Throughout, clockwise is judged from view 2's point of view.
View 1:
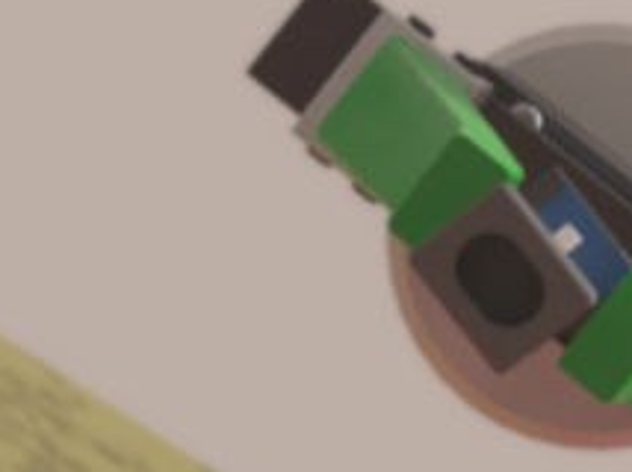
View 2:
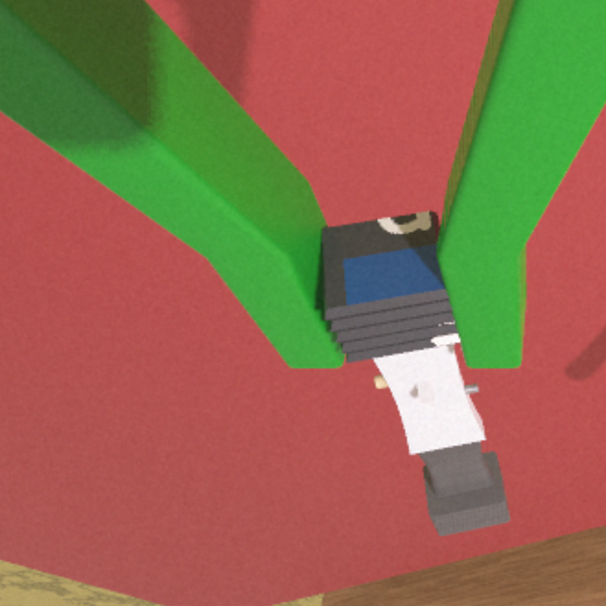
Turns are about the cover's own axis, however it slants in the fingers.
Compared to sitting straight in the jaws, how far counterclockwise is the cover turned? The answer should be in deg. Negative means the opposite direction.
13
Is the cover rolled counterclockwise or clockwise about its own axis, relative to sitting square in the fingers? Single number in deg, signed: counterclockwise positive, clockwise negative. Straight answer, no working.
13
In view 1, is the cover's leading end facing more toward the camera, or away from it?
toward
